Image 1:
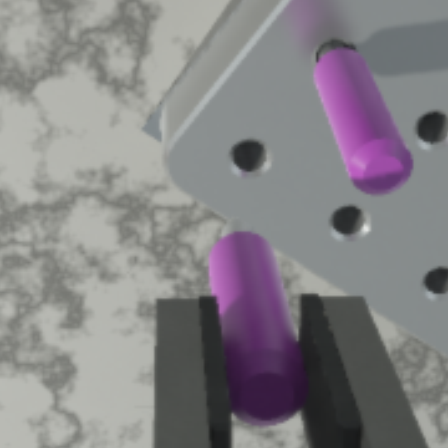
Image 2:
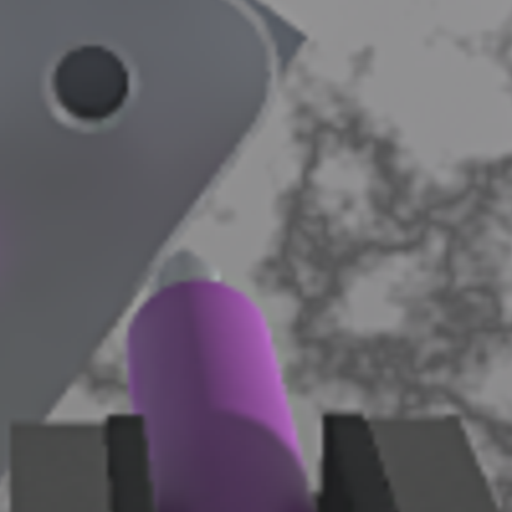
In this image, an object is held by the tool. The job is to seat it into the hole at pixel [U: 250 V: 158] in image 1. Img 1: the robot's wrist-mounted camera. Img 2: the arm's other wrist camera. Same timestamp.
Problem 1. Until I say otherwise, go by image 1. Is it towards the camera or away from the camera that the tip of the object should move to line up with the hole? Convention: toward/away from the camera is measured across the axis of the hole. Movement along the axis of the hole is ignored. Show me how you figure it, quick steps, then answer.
Tip at (234, 218), hole at (250, 158)
Gap along the axis ≈ 40.3 mm
Pushed straight in, it lands at (218, 117)
Its miss has a component of 46.1 px towards the camera
Scale that way ≈ 4.33 px/mm
Offset = 46.1 / 4.33 = 10.6 mm
Answer: away
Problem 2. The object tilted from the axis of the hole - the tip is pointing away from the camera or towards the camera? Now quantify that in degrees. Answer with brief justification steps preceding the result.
If it were straight, the object would be seen about 31° from end-on
It's seen about 20° from end-on
Its tail end leans 31 - 20 = 11° towards the camera, so its tip points away from the camera
Answer: away, 11°
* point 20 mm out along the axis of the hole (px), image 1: (259, 206)
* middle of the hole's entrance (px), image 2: (91, 84)
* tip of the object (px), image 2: (180, 252)
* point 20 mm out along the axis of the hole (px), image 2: (92, 105)
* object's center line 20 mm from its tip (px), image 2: (198, 349)
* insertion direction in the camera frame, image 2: [0.01, -0.12, 0.99]
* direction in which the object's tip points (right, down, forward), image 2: [-0.01, -0.30, 0.95]
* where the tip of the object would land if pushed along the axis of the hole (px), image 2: (161, 182)
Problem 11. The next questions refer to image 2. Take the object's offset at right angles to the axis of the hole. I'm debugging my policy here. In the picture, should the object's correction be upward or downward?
Upward
